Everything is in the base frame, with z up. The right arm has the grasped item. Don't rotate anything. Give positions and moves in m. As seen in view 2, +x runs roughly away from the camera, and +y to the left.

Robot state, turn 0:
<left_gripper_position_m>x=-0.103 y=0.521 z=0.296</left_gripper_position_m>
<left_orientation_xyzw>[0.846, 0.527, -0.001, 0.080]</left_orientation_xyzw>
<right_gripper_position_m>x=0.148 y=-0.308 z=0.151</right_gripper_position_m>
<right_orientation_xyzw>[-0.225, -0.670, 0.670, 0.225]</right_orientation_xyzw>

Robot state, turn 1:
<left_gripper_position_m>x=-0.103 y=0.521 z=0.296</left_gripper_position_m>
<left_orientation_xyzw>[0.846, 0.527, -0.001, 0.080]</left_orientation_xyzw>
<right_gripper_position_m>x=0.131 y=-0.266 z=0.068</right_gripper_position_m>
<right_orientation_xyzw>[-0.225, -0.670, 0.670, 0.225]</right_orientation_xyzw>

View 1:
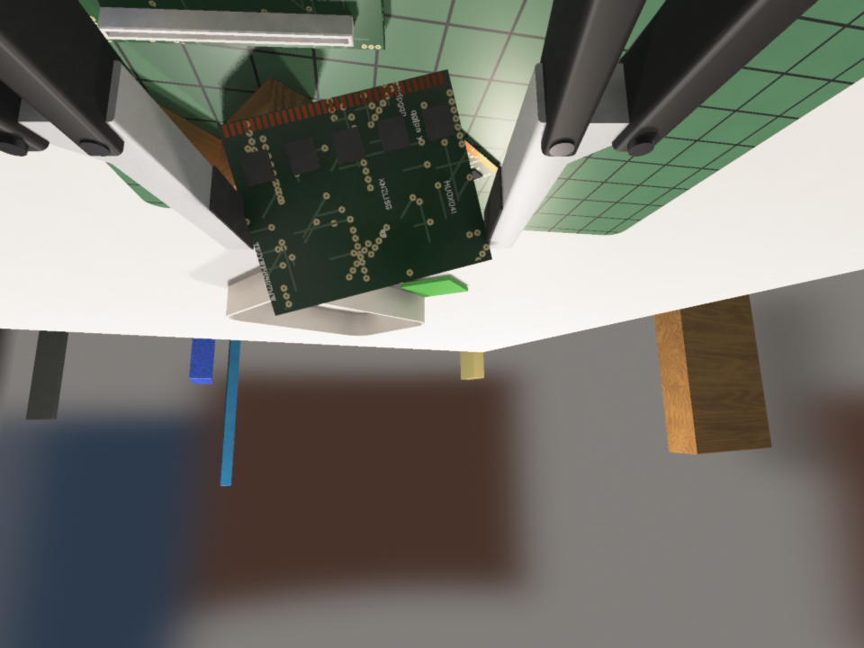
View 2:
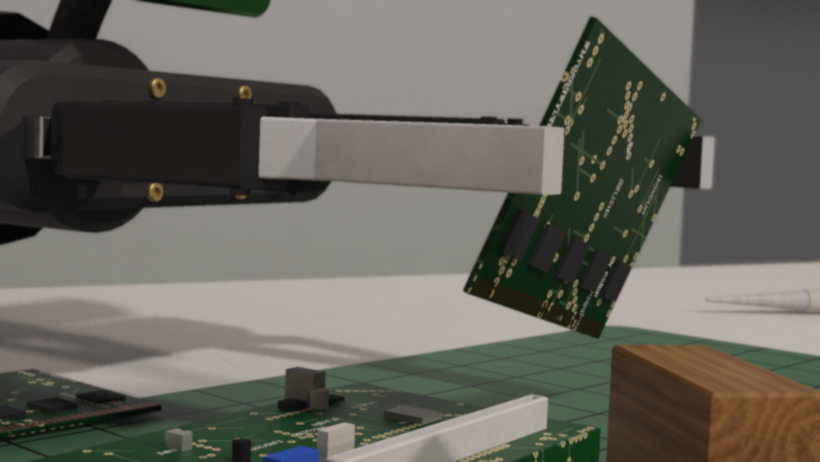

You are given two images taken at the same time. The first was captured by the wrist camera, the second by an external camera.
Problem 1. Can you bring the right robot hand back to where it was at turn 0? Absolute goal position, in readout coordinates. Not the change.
x=0.148 y=-0.308 z=0.151
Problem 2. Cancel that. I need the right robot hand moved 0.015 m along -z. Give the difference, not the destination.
x=0.000 y=0.000 z=-0.015
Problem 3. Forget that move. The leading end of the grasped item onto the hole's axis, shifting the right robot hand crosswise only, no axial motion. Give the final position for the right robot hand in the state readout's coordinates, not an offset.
x=0.108 y=-0.245 z=0.068
